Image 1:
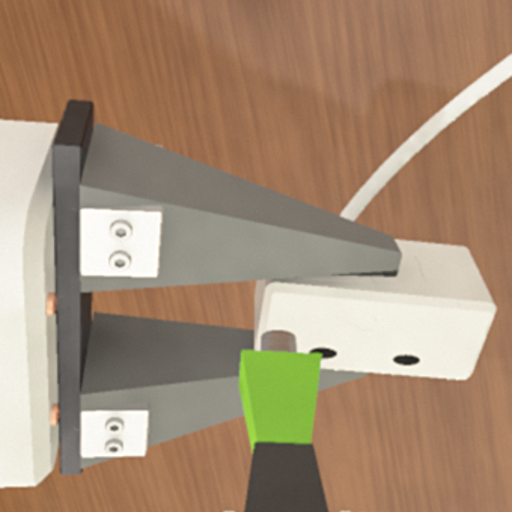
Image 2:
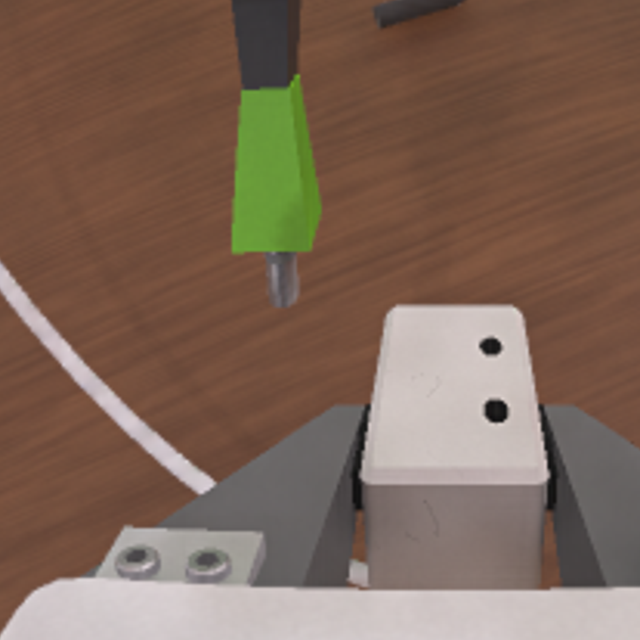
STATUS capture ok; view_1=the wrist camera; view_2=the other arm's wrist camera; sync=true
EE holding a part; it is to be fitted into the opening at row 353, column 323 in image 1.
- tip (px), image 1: (278, 336)
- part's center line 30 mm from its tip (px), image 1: (282, 463)
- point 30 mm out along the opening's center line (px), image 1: (334, 448)
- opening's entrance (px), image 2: (496, 410)
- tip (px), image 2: (283, 297)
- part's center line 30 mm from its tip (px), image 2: (270, 65)
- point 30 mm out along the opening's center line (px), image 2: (500, 231)
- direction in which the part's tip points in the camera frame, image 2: [-0.01, 0.88, 0.47]
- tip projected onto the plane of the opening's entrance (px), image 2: (301, 470)
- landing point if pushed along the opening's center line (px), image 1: (275, 258)
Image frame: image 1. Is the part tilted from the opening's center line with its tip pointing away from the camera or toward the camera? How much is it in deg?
toward, 1 deg
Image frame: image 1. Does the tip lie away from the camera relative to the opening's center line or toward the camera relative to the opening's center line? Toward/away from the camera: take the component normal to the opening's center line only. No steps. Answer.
toward
